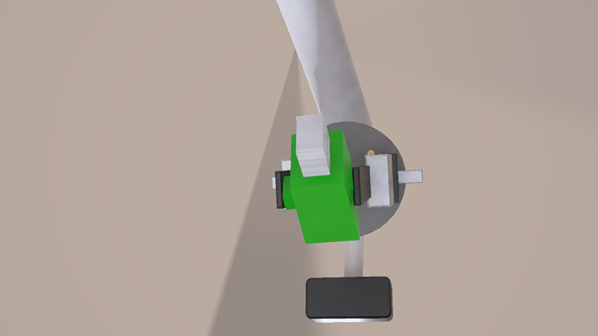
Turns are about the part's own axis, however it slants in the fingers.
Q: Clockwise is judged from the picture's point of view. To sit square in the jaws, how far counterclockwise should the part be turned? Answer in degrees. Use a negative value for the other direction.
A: -2
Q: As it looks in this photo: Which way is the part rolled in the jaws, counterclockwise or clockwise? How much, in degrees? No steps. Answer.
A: Counterclockwise, 2°
